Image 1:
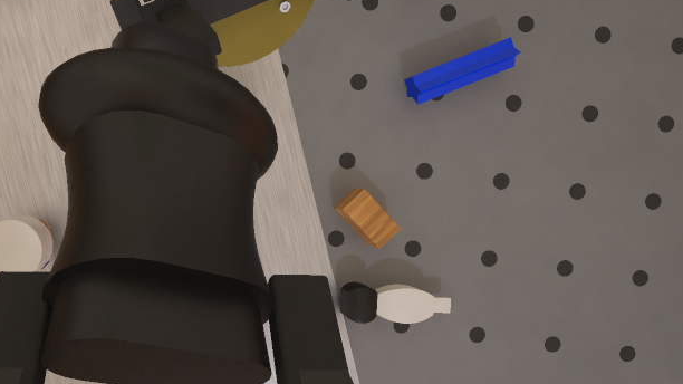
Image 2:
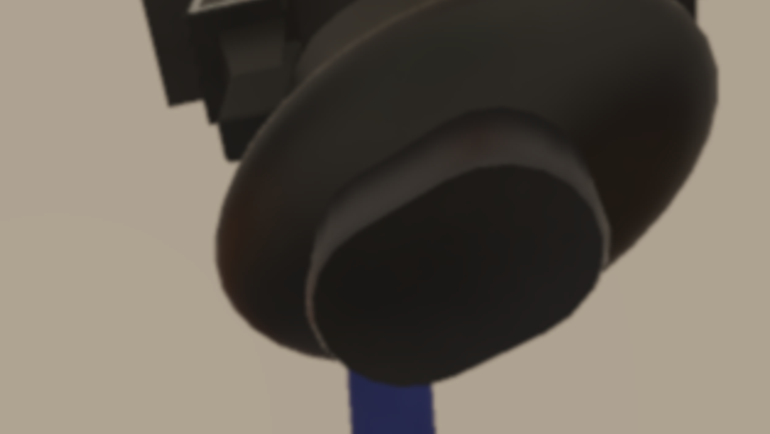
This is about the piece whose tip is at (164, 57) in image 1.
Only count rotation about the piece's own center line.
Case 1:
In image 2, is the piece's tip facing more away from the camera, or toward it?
toward

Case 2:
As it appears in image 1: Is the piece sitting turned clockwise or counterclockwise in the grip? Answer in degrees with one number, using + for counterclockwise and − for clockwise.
-23

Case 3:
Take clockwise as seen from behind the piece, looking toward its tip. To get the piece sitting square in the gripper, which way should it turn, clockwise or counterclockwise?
counterclockwise

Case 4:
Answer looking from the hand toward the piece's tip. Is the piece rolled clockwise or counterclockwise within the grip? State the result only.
clockwise
